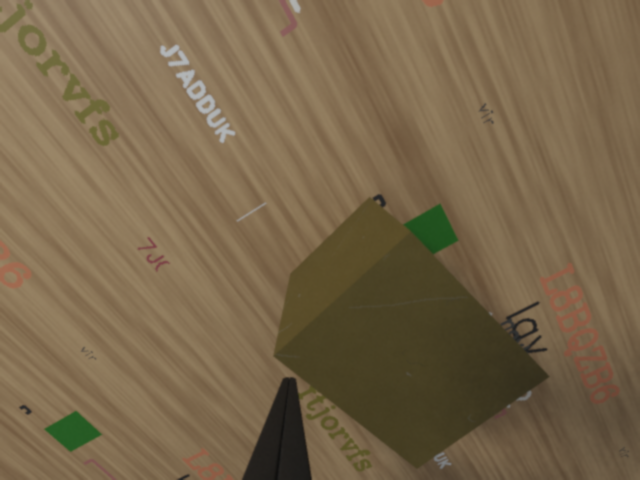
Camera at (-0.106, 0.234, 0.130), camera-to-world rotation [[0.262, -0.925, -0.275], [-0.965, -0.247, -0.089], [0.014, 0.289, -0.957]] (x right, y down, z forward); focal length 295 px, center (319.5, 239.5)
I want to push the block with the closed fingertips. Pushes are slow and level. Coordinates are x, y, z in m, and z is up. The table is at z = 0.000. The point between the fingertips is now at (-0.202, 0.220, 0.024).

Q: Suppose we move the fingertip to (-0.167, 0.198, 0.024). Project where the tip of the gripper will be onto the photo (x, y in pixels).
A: (361, 324)

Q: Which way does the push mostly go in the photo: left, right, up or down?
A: right

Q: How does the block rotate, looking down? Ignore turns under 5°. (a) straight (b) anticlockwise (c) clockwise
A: a
